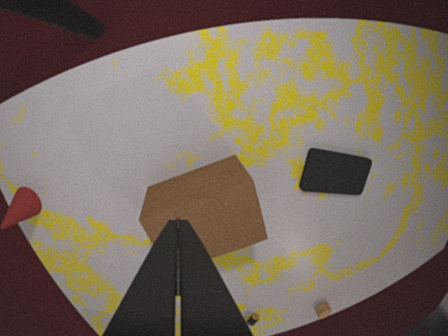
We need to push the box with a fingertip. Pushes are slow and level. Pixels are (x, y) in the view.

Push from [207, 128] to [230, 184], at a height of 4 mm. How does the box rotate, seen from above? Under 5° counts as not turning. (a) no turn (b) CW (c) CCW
b
